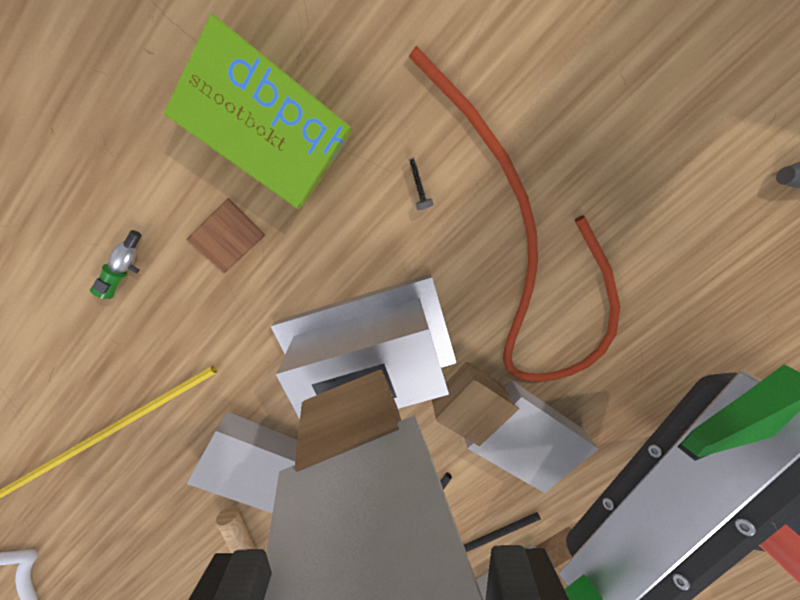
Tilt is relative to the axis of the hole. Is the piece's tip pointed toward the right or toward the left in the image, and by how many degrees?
Toward the left, 7.5°
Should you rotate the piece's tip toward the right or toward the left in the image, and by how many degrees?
Toward the right, 7.5°
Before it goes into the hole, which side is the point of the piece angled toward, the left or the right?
It's angled toward the left.
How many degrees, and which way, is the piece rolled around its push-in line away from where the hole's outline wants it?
1.6° counterclockwise.
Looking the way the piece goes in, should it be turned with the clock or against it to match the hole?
With it
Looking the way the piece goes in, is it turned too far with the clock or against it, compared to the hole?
Against it
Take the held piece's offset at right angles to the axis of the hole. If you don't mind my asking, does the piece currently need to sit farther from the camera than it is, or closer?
farther
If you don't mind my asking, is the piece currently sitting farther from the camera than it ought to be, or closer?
closer
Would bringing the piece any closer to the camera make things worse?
Yes
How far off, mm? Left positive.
1 mm
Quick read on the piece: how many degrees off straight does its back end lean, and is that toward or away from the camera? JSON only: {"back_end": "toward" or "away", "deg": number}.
{"back_end": "toward", "deg": 3.2}
